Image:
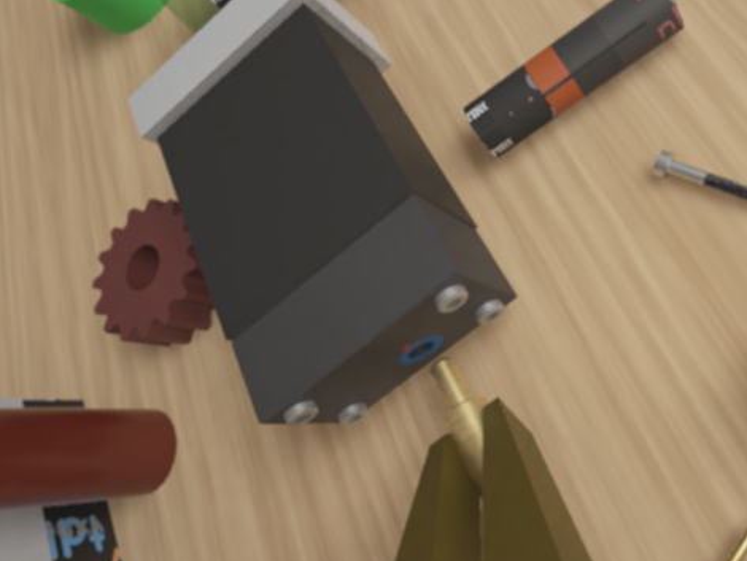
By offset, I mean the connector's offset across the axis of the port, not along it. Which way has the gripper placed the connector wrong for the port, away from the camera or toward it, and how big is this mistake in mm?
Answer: Away from the camera, 5 mm.

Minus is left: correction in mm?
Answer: -2 mm

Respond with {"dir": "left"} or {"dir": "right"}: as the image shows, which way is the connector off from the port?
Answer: {"dir": "right"}

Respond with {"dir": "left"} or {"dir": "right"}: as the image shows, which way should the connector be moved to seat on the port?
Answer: {"dir": "left"}
